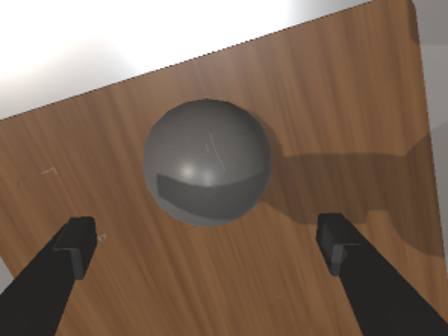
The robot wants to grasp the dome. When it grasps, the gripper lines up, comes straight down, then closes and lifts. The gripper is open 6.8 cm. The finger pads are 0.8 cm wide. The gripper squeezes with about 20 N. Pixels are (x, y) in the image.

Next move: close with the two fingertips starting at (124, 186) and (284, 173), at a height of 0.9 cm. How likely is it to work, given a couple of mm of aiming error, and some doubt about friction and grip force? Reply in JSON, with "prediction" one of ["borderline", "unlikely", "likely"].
{"prediction": "likely"}
